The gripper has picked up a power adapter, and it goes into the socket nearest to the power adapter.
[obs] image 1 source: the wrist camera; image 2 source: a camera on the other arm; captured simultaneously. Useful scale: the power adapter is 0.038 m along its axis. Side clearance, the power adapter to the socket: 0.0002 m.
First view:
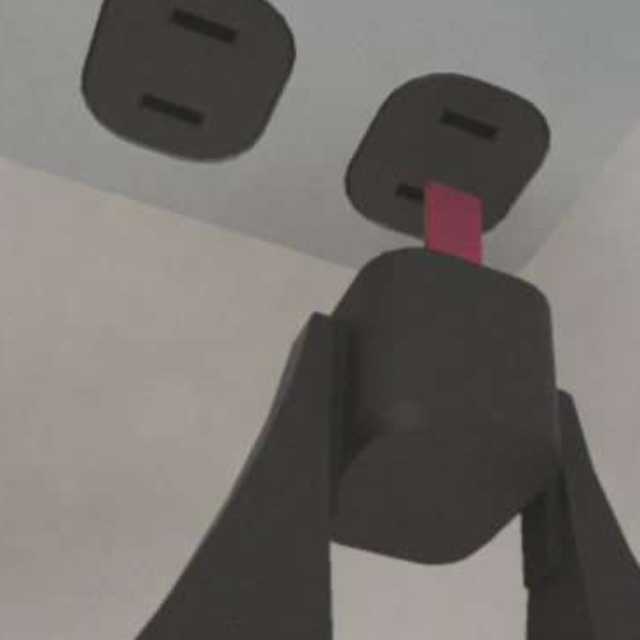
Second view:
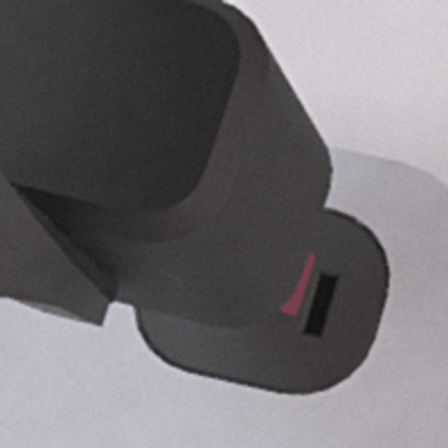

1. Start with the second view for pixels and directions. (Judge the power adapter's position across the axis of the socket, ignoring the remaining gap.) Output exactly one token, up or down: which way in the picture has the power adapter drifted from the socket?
down
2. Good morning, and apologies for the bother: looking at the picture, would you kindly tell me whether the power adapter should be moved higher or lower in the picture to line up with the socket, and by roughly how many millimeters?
Higher, by 2 mm
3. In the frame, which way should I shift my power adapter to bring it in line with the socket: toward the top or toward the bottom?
top
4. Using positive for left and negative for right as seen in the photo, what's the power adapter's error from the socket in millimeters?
-1 mm
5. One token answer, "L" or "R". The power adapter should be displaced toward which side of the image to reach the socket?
L
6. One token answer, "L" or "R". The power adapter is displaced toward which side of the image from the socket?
R
